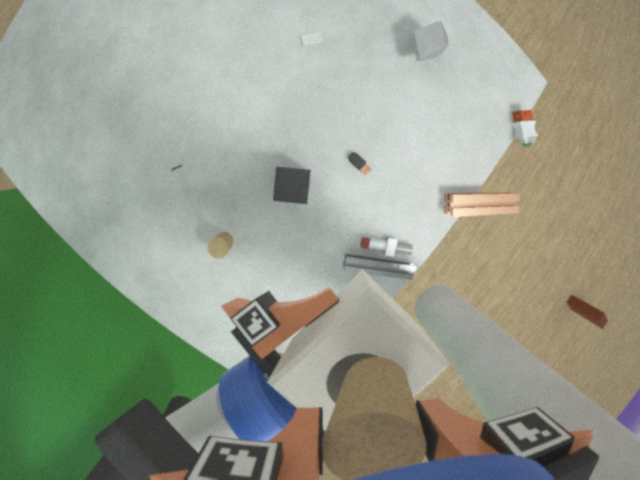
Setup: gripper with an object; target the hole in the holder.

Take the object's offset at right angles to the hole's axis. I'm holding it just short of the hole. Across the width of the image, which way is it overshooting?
To the right.

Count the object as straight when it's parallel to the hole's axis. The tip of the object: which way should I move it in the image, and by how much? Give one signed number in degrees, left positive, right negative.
5°

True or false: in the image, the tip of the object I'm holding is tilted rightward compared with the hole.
True
